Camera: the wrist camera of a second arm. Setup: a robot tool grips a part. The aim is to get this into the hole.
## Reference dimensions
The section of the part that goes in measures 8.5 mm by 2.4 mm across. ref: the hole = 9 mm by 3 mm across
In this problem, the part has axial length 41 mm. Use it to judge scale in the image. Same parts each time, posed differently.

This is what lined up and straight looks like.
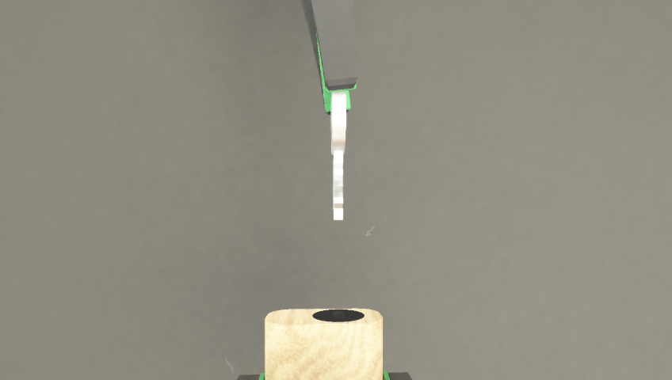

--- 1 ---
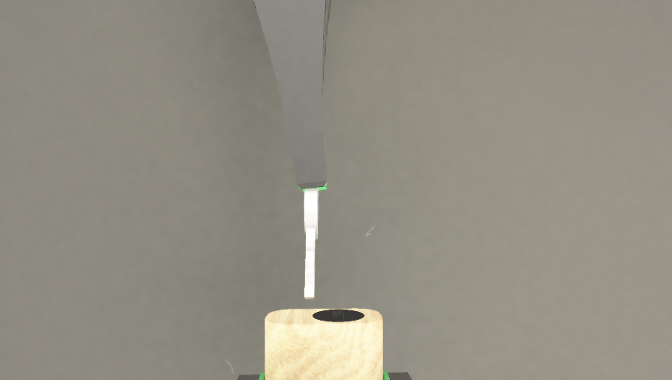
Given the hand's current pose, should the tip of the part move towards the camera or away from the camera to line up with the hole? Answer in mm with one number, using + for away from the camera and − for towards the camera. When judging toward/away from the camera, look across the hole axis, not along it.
2.4
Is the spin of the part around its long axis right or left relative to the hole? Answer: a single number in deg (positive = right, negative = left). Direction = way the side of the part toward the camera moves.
0.0
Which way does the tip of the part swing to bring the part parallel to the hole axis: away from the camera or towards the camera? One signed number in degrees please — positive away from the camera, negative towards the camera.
25.4
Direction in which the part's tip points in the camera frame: [0.00, 0.89, -0.45]

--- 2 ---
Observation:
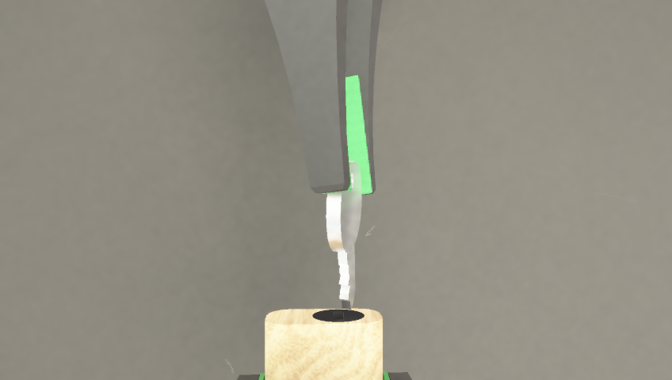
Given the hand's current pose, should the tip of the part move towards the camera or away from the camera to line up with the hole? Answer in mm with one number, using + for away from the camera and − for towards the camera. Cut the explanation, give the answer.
-0.2
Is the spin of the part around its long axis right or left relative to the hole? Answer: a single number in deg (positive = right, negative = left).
-17.5
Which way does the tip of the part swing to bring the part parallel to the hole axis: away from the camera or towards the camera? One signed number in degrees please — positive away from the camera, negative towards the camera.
-19.8
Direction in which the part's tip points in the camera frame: [0.02, 0.95, 0.31]

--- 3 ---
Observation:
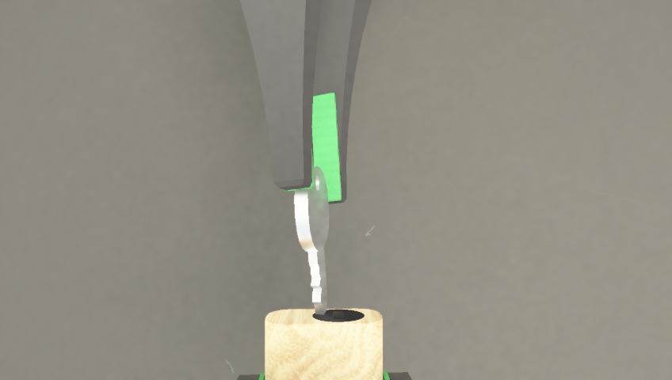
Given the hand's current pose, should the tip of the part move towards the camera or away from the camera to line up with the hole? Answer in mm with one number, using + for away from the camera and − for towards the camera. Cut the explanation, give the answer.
-1.7
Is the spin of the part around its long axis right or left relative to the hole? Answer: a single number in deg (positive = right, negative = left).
-13.5
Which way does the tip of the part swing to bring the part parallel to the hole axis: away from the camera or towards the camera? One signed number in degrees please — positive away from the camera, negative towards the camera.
-7.3
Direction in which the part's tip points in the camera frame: [0.07, 0.99, 0.10]

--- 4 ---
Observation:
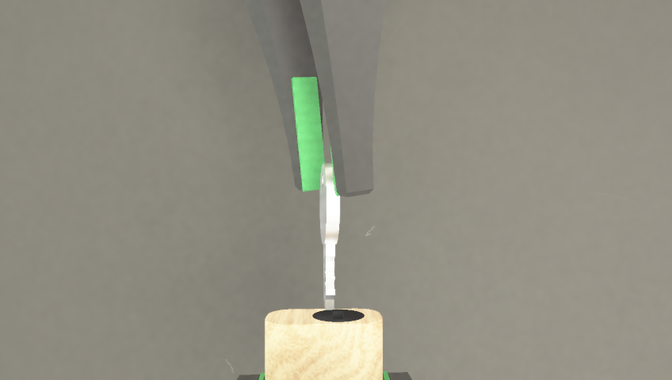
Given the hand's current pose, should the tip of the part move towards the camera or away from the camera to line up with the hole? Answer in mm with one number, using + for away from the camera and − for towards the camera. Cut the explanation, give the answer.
-2.5
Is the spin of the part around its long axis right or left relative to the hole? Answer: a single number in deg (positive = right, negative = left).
4.9
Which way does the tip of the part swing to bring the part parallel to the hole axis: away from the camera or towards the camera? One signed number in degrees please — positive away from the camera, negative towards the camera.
0.0
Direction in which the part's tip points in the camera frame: [0.00, 1.00, -0.03]

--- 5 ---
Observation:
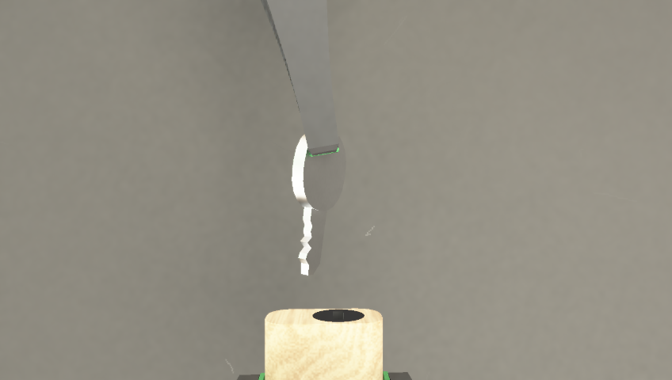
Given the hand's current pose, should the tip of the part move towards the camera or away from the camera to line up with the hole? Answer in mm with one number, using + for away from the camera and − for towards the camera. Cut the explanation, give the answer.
-2.0
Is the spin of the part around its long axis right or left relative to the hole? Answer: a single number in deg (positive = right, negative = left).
-30.7
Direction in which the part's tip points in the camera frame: [-0.13, 0.99, -0.03]

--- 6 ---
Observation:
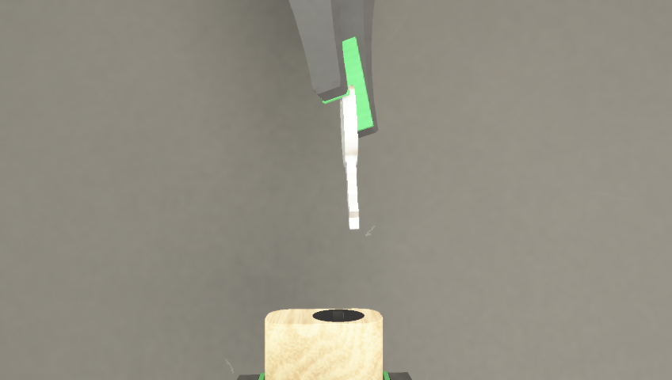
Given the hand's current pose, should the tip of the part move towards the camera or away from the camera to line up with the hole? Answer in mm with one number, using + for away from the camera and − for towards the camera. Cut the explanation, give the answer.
-0.2
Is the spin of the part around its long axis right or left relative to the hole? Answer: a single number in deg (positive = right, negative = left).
-0.6
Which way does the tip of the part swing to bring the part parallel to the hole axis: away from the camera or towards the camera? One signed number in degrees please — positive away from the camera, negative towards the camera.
7.4
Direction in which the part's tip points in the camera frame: [0.05, 0.99, -0.16]

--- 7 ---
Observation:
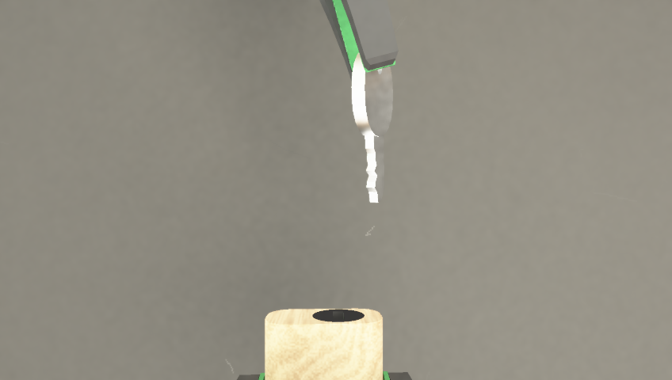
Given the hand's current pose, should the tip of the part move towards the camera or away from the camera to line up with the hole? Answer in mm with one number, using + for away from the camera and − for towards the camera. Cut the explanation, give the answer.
-1.0
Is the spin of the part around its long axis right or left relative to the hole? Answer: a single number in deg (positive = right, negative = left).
-26.3
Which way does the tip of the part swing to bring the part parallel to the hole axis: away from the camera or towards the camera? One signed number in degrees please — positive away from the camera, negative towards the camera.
-11.7
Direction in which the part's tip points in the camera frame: [0.03, 0.98, 0.18]
